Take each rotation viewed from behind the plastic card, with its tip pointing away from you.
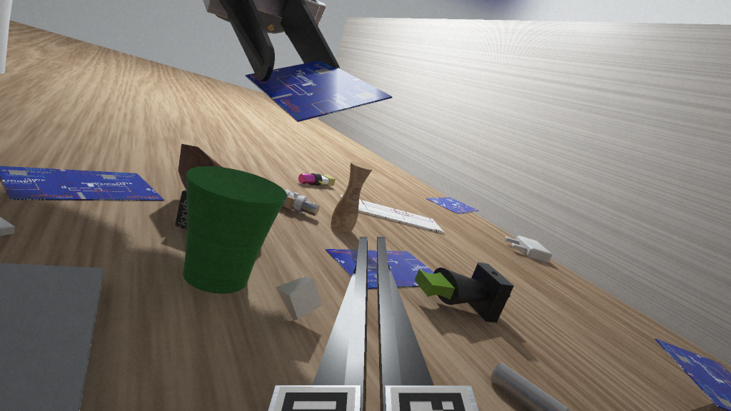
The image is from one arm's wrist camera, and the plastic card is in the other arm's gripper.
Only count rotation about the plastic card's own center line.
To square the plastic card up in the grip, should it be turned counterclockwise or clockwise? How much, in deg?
Counterclockwise, 23.1°
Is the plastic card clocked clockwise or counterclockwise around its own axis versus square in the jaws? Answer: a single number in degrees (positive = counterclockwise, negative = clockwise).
-23.1
